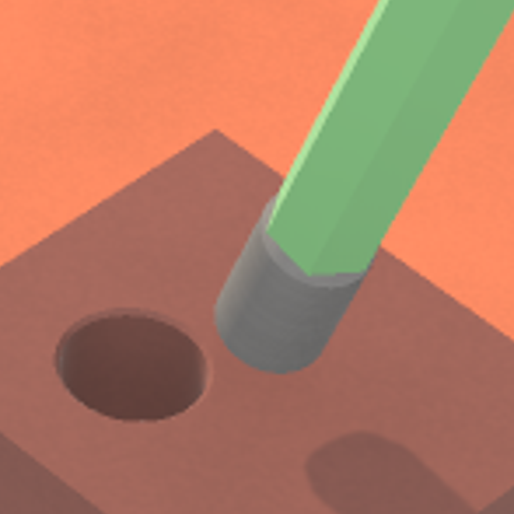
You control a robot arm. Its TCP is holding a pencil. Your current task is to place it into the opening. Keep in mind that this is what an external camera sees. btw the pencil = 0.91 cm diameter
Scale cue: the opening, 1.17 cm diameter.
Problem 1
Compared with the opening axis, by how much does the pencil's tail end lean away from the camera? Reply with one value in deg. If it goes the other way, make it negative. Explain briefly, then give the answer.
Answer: Leading end at x=267, y=329
30 mm back along its center line: x=386, y=112
If it were straight, that would be at x=318, y=33
The difference has a component of 54.9 px toward the camera
At about 9.16 px/mm, that's 54.9 / 9.16 = 6.0 mm
Its tail end leans asin(6.0 / 30) = 12° that way, so its leading end points away from the camera
=> -12
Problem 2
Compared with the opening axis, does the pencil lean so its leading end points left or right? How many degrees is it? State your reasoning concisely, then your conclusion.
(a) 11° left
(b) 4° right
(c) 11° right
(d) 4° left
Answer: Leading end at x=267, y=329
30 mm back along its center line: x=386, y=112
If it were straight, that would be at x=318, y=33
The difference has a component of 78.9 px right
At about 13.97 px/mm, that's 78.9 / 13.97 = 5.6 mm
Its tail end leans asin(5.6 / 30) = 11° that way, so its leading end points left
=> a
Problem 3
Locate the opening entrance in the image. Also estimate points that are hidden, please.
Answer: x=134, y=364
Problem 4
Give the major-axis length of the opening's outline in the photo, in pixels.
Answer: 149
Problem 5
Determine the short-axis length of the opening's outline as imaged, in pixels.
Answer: 105
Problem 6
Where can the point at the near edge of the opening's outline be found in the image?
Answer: x=125, y=417
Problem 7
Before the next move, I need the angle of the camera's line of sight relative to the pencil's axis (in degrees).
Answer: 36
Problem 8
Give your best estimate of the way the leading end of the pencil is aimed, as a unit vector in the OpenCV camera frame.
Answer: [-0.23, 0.45, 0.86]
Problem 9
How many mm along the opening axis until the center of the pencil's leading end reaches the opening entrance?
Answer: 5.2 mm
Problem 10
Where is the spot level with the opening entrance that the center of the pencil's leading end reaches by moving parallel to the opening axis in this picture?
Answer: x=259, y=376
